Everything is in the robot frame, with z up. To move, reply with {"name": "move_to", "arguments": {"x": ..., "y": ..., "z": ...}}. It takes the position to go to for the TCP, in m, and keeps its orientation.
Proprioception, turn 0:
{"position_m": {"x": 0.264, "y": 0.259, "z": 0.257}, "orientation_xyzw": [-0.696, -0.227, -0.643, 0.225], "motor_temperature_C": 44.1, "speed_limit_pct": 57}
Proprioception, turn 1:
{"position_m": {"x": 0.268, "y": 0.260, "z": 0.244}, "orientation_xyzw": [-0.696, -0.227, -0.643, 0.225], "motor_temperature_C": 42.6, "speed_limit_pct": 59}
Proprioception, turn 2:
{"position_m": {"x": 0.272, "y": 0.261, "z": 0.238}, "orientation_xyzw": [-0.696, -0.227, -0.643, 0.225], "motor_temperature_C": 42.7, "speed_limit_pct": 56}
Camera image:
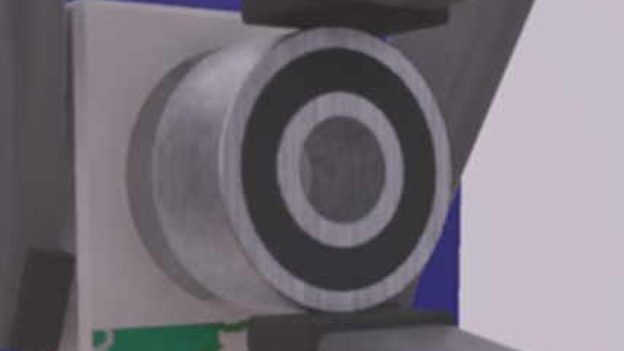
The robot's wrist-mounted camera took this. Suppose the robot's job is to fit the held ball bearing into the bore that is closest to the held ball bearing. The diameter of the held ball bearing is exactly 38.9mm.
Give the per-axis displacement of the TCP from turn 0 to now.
{"x": 0.008, "y": 0.002, "z": -0.019}
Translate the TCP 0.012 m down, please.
{"name": "move_to", "arguments": {"x": 0.272, "y": 0.261, "z": 0.226}}
